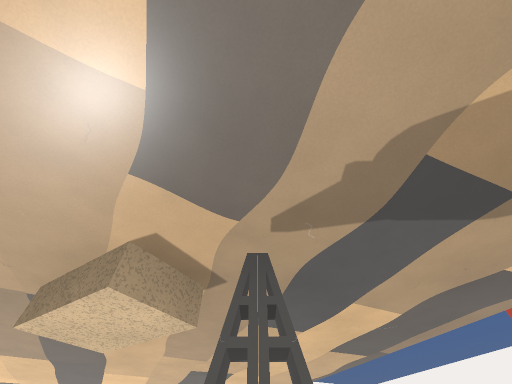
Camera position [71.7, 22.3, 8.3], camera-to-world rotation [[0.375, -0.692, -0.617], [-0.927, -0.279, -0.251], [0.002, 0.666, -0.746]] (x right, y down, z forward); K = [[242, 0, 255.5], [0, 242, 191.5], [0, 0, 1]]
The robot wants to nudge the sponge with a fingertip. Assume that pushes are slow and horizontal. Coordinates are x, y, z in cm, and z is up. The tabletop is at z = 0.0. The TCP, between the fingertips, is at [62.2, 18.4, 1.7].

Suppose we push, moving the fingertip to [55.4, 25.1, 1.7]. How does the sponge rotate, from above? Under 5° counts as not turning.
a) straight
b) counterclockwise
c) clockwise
b
